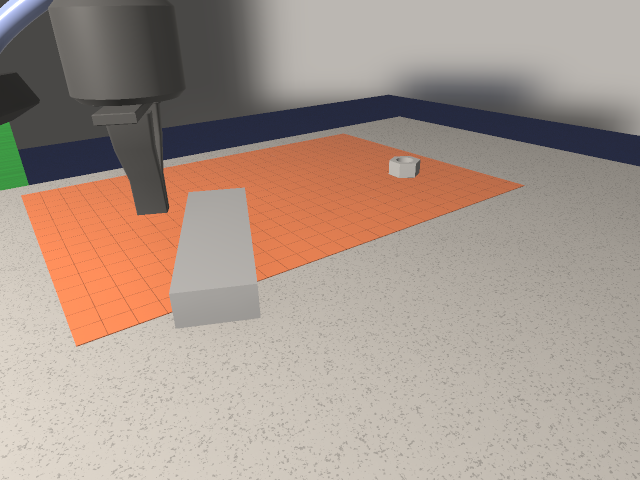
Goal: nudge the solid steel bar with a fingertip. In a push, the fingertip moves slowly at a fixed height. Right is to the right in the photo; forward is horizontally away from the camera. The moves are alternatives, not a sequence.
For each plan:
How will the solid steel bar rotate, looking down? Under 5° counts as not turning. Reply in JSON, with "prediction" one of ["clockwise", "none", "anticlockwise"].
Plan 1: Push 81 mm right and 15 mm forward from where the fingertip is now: {"prediction": "clockwise"}
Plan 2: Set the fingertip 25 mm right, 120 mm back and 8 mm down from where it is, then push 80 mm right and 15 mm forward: {"prediction": "anticlockwise"}
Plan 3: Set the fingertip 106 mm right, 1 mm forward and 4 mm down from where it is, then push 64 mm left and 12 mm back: {"prediction": "anticlockwise"}
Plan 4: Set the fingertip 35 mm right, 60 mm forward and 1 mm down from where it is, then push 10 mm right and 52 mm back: {"prediction": "none"}
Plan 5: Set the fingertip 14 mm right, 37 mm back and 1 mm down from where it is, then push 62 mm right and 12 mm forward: {"prediction": "clockwise"}
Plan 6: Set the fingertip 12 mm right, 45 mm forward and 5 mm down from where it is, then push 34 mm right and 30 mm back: {"prediction": "clockwise"}
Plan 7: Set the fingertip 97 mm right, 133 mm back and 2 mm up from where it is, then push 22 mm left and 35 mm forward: {"prediction": "none"}
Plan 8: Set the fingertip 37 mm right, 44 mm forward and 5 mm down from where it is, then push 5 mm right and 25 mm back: {"prediction": "none"}
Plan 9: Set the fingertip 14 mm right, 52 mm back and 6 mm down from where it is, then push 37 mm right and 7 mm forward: {"prediction": "none"}
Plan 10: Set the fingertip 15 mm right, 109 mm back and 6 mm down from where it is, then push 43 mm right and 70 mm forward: {"prediction": "anticlockwise"}
